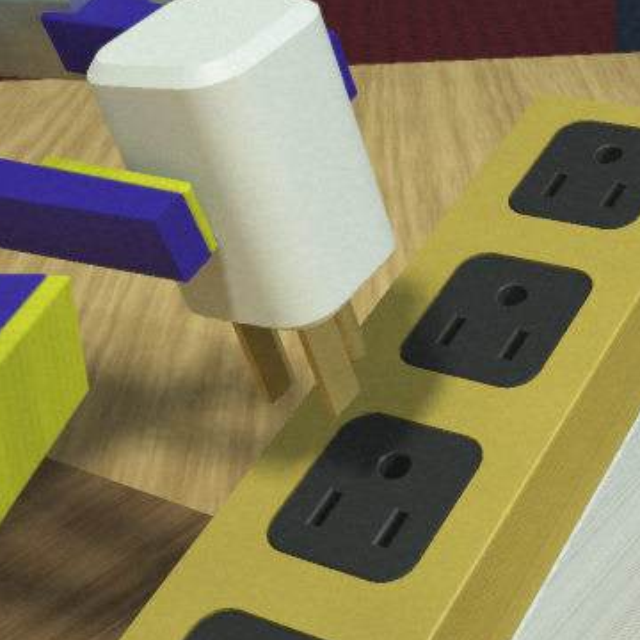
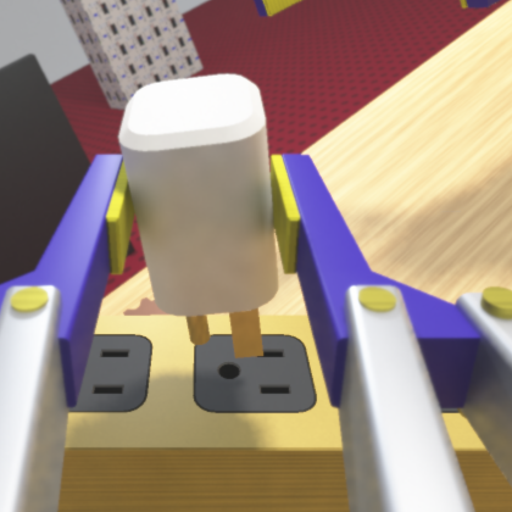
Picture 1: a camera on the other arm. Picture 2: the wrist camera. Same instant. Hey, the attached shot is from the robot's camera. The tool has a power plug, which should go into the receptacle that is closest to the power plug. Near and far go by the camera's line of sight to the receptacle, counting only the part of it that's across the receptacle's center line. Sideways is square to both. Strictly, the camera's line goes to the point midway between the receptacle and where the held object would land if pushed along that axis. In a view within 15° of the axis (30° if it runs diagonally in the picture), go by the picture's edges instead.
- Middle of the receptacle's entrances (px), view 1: (375, 492)
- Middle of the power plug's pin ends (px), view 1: (332, 378)
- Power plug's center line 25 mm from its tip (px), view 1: (281, 244)
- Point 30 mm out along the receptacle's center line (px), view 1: (318, 362)
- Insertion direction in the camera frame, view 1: [0.18, 0.72, 0.67]
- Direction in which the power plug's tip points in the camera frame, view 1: [0.21, 0.81, 0.55]
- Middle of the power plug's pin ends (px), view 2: (225, 336)
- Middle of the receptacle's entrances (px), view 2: (252, 370)
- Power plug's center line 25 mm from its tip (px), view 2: (212, 251)
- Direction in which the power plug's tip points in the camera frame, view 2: [0.13, 0.86, 0.49]
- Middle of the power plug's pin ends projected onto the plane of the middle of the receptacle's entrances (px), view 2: (224, 391)
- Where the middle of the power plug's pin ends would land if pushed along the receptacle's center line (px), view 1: (363, 448)

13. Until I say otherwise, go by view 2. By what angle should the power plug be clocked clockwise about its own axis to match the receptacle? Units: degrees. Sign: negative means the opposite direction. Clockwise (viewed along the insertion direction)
0

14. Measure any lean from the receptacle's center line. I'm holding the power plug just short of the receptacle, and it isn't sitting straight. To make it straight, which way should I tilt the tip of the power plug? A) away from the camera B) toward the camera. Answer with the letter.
B

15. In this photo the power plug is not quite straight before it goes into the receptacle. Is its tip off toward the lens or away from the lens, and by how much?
Away from the lens, 6°

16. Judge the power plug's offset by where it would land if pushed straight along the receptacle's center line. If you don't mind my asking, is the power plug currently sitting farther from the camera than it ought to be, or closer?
closer

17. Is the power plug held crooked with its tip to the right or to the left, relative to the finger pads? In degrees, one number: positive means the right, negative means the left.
7

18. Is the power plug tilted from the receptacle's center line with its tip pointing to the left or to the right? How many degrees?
Right, 7°

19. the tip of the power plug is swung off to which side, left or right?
right
